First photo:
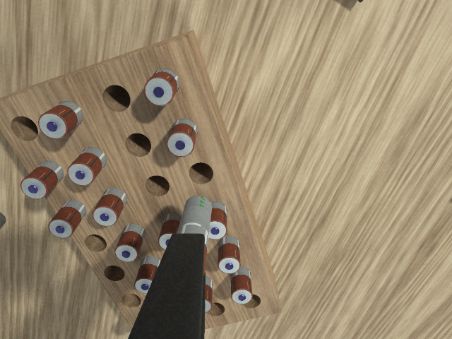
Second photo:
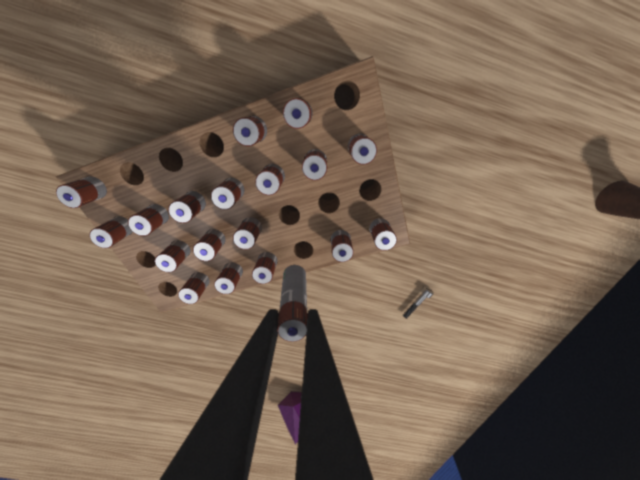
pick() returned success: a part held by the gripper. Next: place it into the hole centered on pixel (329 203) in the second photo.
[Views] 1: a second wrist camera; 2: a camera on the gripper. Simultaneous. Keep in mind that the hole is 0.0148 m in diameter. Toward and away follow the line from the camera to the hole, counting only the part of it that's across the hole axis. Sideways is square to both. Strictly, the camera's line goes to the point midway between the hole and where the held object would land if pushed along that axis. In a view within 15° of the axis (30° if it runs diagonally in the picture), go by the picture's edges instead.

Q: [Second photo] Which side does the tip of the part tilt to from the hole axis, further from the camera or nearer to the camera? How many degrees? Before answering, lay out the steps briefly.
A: If it were straight, the part would be seen about 34° from end-on
It's seen about 32° from end-on
Its tail end leans 34 - 32 = 2° nearer to the camera, so its tip points further from the camera
=> further, 2 degrees

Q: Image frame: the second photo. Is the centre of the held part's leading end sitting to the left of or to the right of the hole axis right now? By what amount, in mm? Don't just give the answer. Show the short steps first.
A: Tip at (294, 274), hole at (329, 203)
Gap along the axis ≈ 31.7 mm
Pushed straight in, it lands at (298, 250)
Its miss has a component of 26.4 px to the left
Scale that way ≈ 1.42 px/mm
Offset = 26.4 / 1.42 = 18.6 mm
=> left, 18.6 mm

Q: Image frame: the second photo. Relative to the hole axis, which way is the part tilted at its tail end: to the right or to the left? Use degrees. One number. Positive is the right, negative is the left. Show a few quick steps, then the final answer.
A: Tip at (294, 274)
50 mm back along its center line: (292, 330)
If it were straight, that would be at (284, 333)
The difference has a component of 7.9 px to the right
At about 2.16 px/mm, that's 7.9 / 2.16 = 3.7 mm
Its tail end leans asin(3.7 / 50) = 4° that way, so its tip points to the left
=> 4

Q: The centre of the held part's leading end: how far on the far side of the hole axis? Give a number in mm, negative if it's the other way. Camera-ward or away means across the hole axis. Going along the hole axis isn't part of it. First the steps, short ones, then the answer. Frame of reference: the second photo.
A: The second photo: tip at (294, 274), hole at (329, 203)
The first photo: tip at (198, 207), hole at (138, 145)
Let g be the gap along the axis, d the offset away from the second photo's camera, and s the offset to the right in the second photo
s ≈ -18.5 mm
In the second photo it looks 42.7 mm out along the axis: 0.31 g + 0.94 d + 0.15 s = 42.7
In the first photo it looks 12.5 mm out along the axis: 0.44 g - 0.42 d - 0.79 s = 12.5
Solving: g = 31.5 mm, d = 38.0 mm
=> 38.0
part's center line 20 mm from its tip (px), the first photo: (194, 228)
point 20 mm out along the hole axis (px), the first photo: (129, 159)
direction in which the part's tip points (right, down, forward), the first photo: [0.01, -0.38, 0.93]
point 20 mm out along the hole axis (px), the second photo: (329, 213)
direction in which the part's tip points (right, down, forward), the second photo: [-0.08, -0.44, 0.90]
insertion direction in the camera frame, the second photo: [0.00, -0.46, 0.89]
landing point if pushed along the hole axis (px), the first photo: (201, 178)
